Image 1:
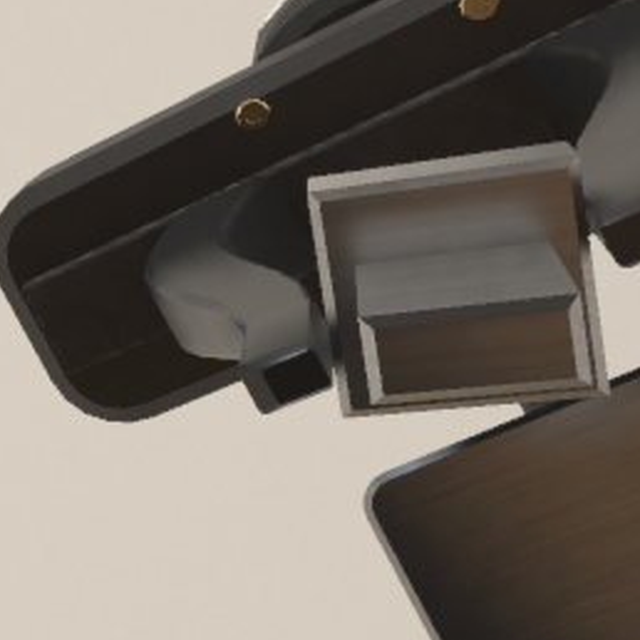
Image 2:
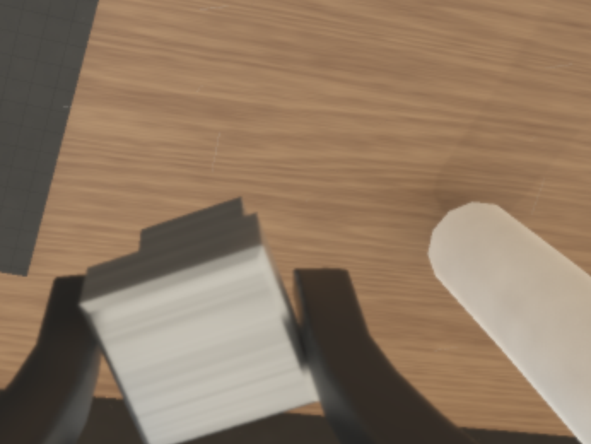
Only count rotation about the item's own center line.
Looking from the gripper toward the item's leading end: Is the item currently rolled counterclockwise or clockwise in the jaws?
counterclockwise

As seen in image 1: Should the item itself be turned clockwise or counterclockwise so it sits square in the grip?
counterclockwise

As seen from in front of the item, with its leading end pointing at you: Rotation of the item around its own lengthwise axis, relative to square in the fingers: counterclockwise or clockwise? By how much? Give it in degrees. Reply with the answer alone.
clockwise, 18 degrees

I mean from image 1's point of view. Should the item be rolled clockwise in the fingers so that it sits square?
no
